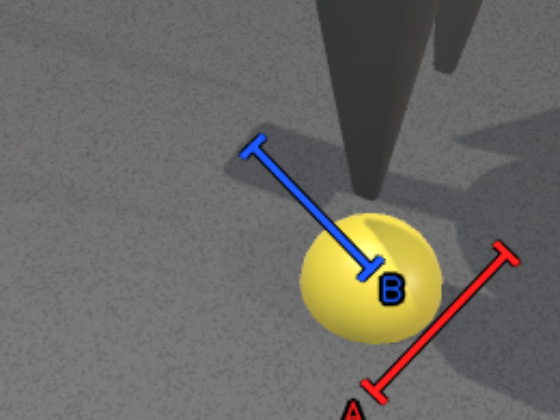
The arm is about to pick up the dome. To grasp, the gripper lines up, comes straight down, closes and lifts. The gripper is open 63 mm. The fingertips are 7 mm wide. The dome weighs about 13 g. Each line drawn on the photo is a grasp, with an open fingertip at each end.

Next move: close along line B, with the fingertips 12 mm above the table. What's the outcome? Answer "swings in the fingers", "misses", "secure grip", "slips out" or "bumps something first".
bumps something first
